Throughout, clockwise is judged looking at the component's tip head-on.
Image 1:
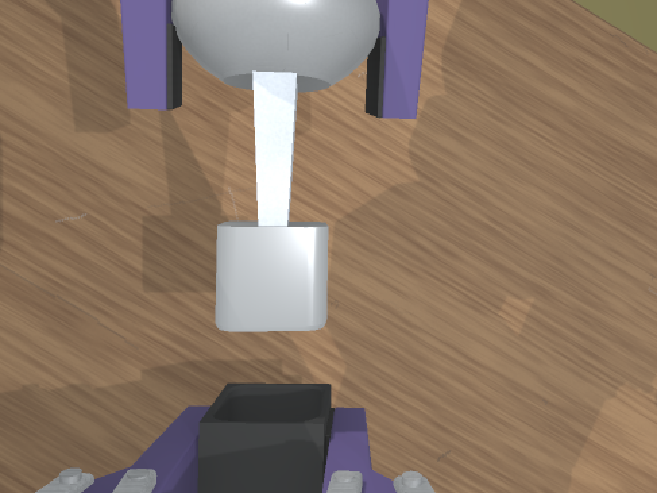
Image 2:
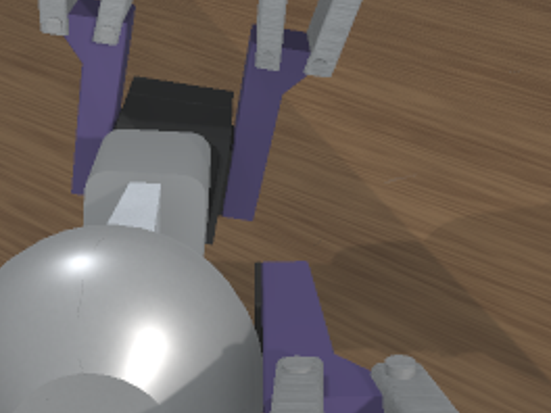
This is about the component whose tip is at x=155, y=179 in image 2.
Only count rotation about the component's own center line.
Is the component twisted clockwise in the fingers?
no
